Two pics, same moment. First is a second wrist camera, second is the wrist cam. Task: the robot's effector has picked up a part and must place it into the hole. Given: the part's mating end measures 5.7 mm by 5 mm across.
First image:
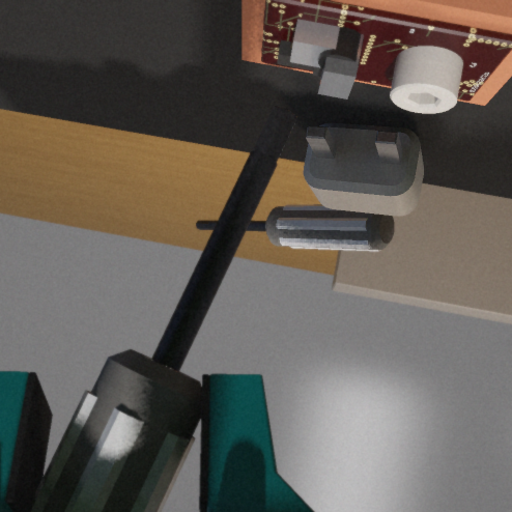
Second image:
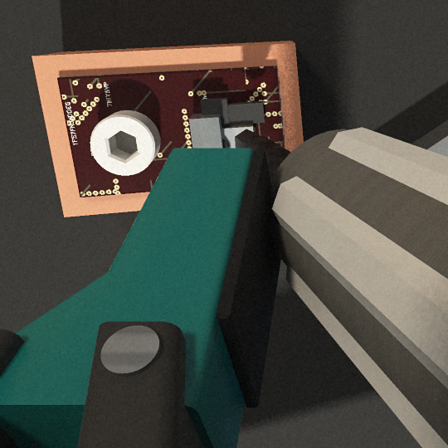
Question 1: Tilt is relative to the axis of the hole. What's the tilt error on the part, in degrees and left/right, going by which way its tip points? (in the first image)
13.8° right

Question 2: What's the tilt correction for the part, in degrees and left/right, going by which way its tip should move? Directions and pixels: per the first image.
13.8° left

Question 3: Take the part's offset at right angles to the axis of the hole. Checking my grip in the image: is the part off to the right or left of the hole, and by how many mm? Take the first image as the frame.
Left, 26 mm
